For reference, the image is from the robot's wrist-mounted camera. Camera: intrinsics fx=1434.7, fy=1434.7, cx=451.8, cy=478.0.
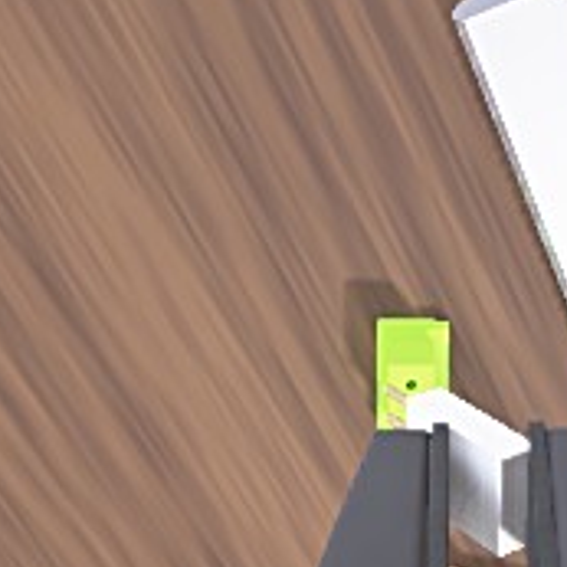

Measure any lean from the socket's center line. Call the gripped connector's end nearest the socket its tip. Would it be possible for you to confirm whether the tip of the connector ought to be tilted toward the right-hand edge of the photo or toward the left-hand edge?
It ought to be tilted toward the right-hand edge.
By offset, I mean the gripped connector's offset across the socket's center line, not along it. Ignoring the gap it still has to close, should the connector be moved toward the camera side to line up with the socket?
No
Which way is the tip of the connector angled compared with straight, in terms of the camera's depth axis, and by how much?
Away from the camera, 7°
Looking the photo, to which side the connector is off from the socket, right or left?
Left
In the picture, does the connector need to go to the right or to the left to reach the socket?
It needs to go to the right.
